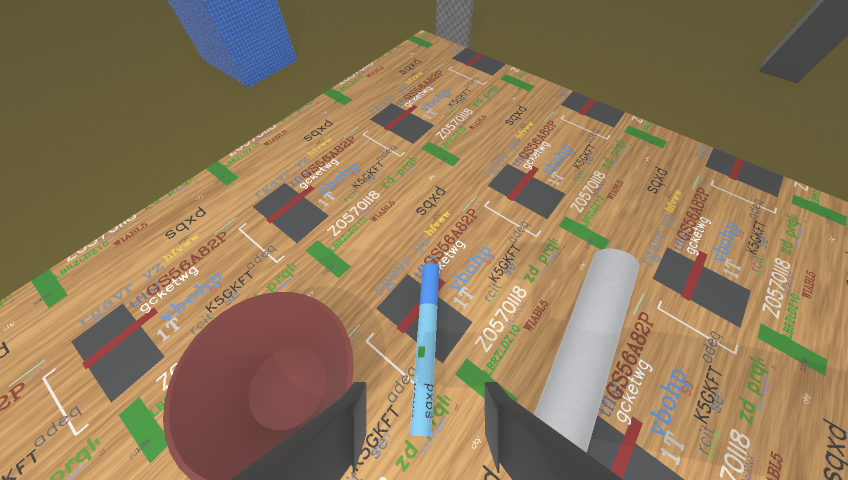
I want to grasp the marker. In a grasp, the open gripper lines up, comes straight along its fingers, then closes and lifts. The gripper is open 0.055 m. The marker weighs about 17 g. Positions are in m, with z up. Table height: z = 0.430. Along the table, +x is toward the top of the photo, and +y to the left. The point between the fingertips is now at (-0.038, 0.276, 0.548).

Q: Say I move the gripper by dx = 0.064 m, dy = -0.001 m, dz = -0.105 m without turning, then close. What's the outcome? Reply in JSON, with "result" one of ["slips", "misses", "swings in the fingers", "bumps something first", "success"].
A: {"result": "success"}

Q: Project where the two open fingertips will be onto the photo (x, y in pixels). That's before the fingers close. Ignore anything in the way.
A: (394, 330) and (459, 330)

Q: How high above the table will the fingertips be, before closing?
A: 0.014 m
